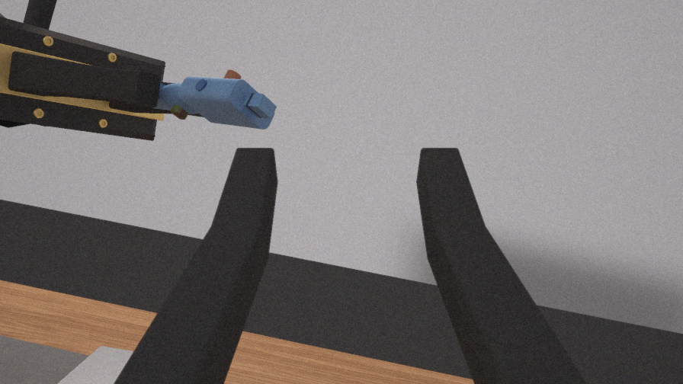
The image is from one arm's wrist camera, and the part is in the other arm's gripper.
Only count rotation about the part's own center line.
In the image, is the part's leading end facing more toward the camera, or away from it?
toward
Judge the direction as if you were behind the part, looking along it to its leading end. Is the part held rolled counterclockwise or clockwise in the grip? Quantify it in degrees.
counterclockwise, 23°
